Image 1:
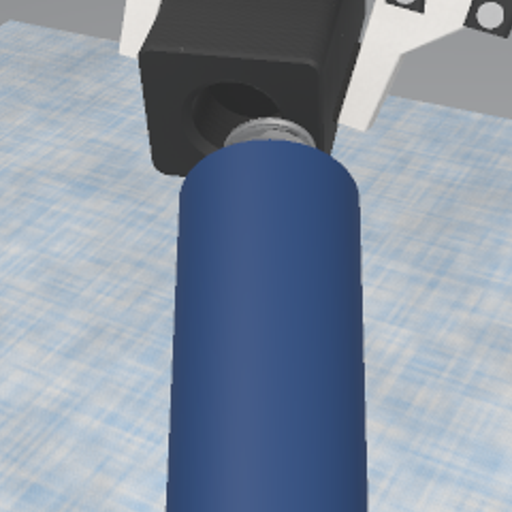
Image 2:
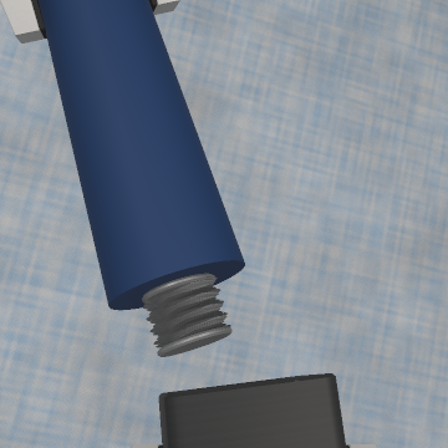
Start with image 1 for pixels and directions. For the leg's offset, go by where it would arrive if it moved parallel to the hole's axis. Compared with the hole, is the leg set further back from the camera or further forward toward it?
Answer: Further forward
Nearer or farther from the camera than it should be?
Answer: nearer
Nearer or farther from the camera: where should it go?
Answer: farther
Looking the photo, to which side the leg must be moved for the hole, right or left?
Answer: Left
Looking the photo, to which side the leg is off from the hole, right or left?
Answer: Right
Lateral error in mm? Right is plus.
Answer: 7 mm
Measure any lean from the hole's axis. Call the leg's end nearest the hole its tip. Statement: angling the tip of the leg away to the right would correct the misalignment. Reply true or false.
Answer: true
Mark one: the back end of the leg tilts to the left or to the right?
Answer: right
